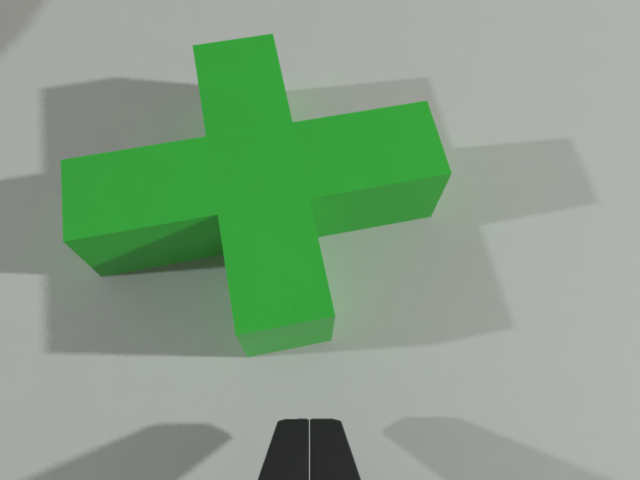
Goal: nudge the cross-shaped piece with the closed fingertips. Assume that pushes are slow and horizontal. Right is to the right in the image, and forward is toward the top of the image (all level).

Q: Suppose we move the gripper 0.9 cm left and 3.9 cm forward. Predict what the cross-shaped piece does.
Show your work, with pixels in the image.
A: The push goes from (309, 424) to (275, 255).
In the image, it goes mostly up.
The center of mass is at (260, 190).
The push's line passes through the center of mass.
Pushing up, through the center of mass, slides it with almost no turn.
Answer: It slides along with almost no turn.

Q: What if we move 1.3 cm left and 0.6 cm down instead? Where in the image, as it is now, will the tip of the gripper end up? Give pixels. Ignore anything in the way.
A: (252, 426)
